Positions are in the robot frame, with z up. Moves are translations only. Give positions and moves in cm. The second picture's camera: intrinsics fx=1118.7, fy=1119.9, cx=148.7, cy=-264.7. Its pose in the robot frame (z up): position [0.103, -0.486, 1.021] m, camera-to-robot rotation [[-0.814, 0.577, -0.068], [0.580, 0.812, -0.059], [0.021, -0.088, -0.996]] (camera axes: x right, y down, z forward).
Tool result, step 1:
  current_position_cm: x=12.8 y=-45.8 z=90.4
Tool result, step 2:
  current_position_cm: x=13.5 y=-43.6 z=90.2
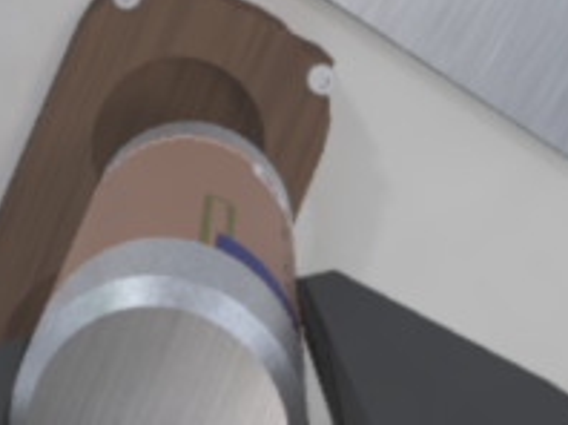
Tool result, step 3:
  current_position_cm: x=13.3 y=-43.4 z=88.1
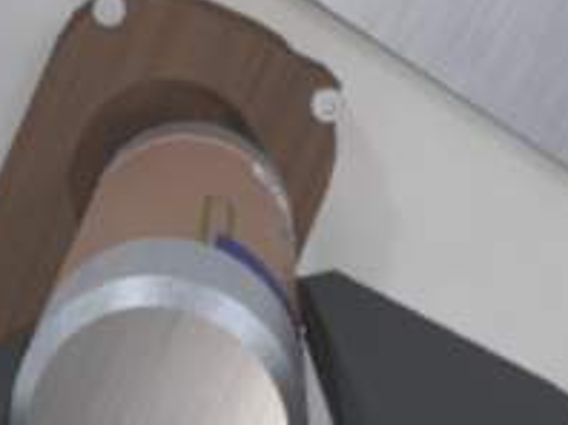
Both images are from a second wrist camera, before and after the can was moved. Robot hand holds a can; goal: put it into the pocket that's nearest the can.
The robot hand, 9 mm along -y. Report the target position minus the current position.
x=0.0 y=-0.9 z=0.0
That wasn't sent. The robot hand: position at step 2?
x=13.5 y=-43.6 z=90.2
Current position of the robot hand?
x=13.3 y=-43.4 z=88.1
